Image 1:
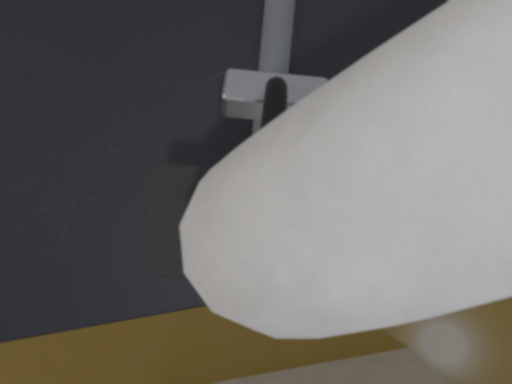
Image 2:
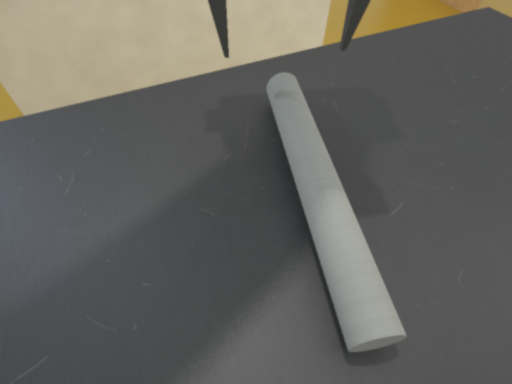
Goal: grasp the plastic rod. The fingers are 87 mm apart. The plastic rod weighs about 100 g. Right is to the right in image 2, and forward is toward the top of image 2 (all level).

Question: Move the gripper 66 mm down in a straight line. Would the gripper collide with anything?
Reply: Yes.
